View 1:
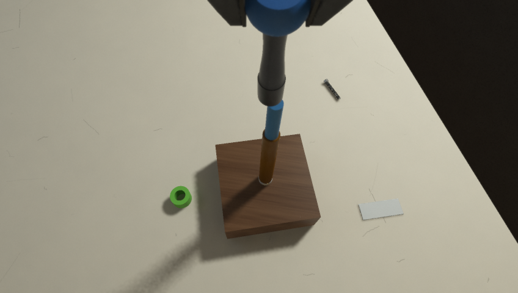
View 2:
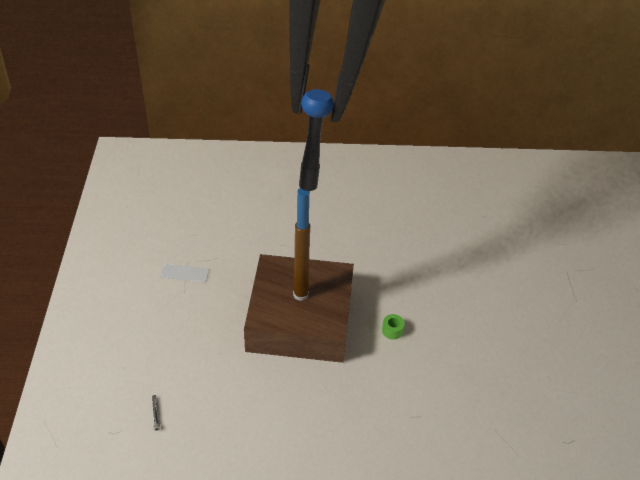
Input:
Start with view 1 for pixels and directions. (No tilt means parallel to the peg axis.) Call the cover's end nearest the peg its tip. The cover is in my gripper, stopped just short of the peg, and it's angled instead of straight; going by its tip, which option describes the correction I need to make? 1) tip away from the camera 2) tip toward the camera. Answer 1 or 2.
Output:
2
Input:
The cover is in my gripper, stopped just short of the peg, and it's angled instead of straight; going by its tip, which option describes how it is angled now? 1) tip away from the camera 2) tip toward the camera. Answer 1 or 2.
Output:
1
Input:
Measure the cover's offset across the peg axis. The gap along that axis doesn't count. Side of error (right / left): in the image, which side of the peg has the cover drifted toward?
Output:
Left
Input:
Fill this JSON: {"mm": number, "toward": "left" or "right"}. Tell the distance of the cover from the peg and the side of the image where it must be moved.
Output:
{"mm": 3.6, "toward": "right"}
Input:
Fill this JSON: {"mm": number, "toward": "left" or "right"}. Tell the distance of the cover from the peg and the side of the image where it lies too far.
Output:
{"mm": 3.6, "toward": "left"}
